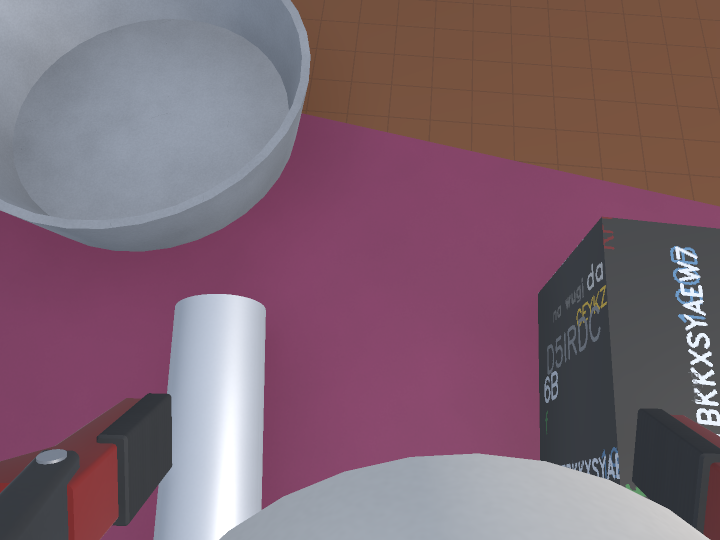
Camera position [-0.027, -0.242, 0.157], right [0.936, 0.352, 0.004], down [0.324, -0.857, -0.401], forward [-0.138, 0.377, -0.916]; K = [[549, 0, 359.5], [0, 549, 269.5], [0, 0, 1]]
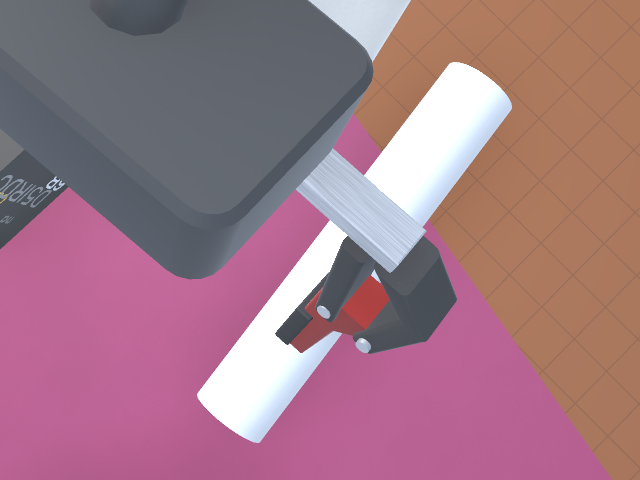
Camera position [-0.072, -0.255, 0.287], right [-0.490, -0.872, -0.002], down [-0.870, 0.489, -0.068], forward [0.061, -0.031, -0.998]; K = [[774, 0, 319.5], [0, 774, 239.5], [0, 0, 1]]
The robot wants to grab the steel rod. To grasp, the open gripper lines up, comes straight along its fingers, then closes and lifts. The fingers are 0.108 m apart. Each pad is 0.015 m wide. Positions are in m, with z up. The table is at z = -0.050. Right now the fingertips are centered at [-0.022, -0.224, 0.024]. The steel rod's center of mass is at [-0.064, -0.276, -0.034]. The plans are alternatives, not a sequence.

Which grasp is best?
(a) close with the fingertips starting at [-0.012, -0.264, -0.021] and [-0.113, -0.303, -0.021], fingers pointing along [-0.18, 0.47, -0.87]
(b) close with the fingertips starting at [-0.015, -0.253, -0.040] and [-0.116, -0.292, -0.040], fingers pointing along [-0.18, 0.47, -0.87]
(b)

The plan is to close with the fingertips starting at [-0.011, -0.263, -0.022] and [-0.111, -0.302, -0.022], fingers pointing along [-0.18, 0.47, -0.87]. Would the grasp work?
No.

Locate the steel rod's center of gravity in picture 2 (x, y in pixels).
[355, 250]
